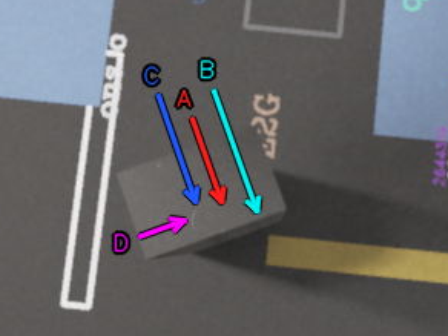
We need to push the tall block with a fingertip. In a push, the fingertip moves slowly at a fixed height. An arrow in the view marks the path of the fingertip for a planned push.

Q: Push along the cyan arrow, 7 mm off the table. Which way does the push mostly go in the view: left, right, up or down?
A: down

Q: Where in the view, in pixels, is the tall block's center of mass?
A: [216, 202]

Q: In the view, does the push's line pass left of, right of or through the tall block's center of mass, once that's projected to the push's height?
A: Right of it

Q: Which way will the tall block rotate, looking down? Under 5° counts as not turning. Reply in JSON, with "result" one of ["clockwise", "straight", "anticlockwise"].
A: {"result": "clockwise"}
